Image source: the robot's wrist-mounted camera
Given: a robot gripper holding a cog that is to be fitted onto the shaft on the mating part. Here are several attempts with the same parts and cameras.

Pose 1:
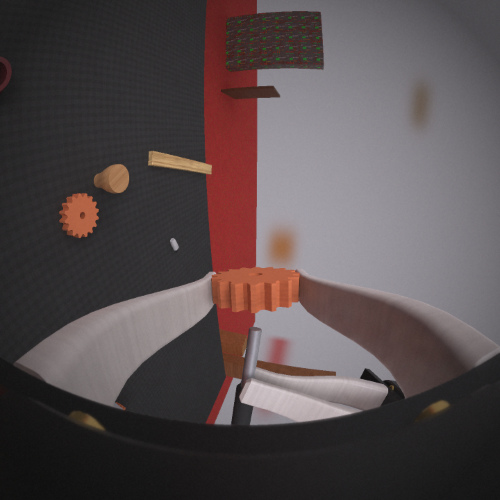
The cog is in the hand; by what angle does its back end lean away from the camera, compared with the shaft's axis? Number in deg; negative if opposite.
-9

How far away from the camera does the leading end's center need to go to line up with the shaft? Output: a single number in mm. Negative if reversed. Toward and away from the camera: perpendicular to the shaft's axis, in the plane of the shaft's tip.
1.1

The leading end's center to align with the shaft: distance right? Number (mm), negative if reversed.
1.9

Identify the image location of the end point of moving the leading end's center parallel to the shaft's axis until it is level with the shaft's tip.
[251, 328]

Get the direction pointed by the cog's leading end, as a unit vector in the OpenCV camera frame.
[0.04, 1.00, 0.09]

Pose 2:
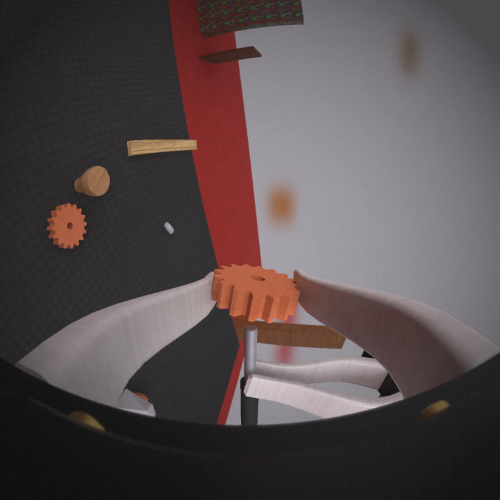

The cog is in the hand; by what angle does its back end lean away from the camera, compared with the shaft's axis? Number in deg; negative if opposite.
-6

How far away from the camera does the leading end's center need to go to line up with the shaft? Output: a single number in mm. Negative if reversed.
-0.3

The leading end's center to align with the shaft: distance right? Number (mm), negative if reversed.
-1.2

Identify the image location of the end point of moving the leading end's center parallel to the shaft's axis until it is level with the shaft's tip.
[253, 327]

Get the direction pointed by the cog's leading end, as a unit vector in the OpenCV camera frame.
[-0.18, 0.96, 0.21]

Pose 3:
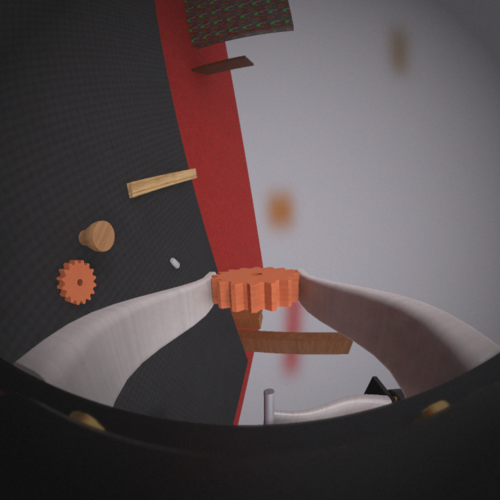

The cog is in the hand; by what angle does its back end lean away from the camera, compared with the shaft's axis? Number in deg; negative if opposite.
0

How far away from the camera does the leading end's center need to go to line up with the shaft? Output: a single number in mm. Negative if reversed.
0.4

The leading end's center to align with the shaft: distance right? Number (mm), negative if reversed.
6.2

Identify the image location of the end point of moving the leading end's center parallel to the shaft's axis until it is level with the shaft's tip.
[259, 392]

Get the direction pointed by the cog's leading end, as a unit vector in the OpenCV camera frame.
[0.04, 1.00, 0.09]

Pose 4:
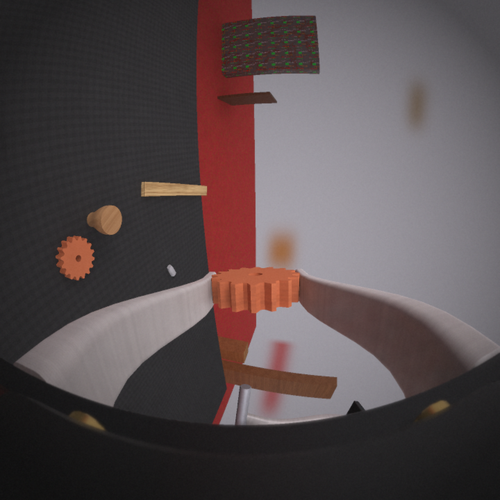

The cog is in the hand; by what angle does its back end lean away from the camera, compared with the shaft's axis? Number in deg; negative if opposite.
-10

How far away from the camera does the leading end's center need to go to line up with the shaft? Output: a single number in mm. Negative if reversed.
5.5

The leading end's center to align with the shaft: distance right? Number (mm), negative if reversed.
0.4

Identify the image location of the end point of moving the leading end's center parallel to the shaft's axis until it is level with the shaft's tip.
[244, 391]

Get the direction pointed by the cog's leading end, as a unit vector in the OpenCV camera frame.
[0.04, 1.00, 0.09]

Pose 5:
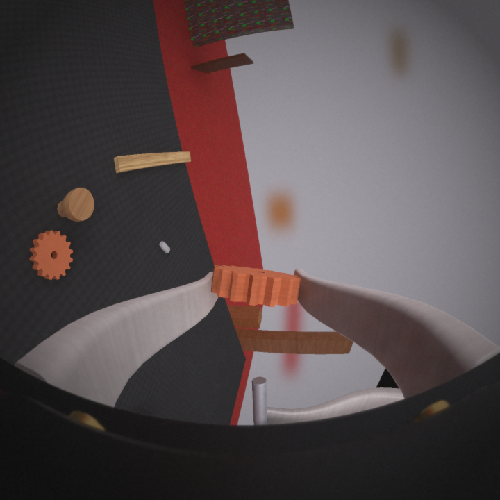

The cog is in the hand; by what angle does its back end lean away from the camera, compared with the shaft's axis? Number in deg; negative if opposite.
5

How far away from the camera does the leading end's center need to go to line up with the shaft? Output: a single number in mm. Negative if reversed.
-25.6

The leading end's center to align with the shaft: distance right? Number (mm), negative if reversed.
1.2

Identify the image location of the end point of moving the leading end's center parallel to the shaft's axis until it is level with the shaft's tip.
[256, 352]

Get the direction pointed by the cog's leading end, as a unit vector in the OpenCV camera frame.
[-0.13, 0.99, 0.00]

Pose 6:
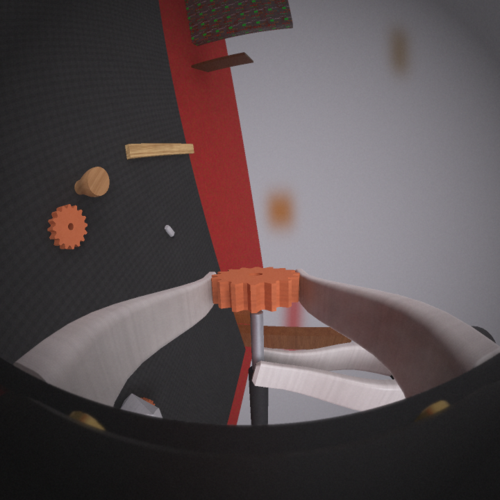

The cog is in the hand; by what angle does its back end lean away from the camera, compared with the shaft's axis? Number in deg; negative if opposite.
0

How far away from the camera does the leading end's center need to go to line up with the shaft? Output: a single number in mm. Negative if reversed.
0.0

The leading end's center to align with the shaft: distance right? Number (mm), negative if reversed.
0.0

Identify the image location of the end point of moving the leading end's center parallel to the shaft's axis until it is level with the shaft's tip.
[256, 311]

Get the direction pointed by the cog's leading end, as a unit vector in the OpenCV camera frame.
[0.04, 1.00, 0.09]

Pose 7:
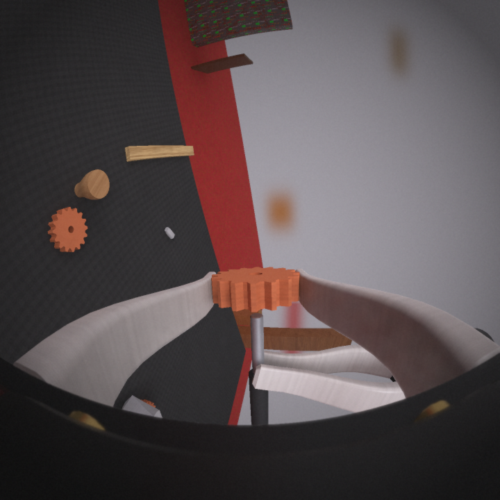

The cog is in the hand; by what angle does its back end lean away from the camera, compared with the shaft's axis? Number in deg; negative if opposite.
0

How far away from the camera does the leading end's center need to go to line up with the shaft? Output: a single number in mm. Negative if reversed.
0.0

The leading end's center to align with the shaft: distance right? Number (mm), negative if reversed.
-0.1

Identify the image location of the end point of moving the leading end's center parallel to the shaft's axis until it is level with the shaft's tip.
[256, 315]

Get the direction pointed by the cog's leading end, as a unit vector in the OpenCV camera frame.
[0.04, 1.00, 0.08]

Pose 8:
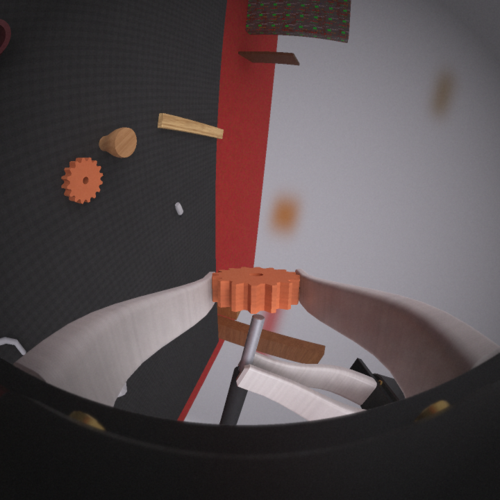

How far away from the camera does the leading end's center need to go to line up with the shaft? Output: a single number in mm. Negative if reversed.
0.6

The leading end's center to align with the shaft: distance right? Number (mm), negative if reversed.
4.0

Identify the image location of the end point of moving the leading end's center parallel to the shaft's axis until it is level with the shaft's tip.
[251, 315]

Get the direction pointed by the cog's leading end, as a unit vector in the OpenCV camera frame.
[-0.02, 0.99, 0.10]
